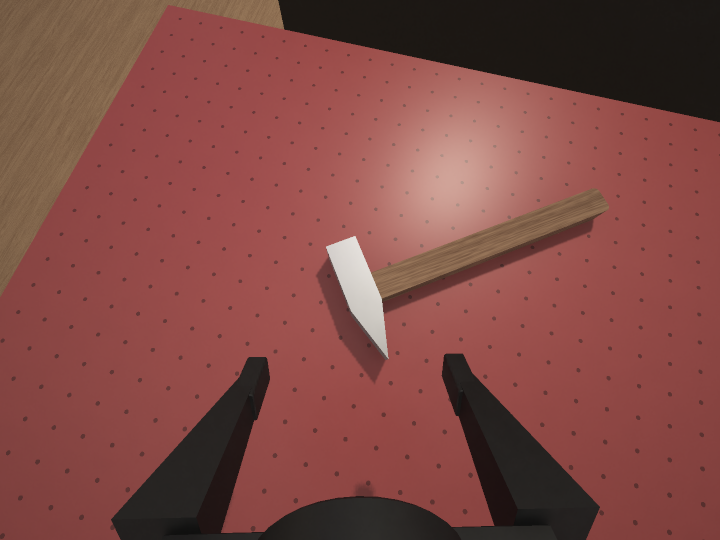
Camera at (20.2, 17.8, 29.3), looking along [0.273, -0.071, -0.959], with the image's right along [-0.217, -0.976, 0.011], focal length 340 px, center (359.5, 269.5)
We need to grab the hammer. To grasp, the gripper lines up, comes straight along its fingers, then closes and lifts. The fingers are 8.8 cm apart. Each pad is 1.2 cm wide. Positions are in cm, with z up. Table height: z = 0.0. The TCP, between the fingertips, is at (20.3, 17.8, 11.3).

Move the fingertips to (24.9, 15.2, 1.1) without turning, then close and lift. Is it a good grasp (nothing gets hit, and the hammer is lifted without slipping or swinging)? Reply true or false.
true
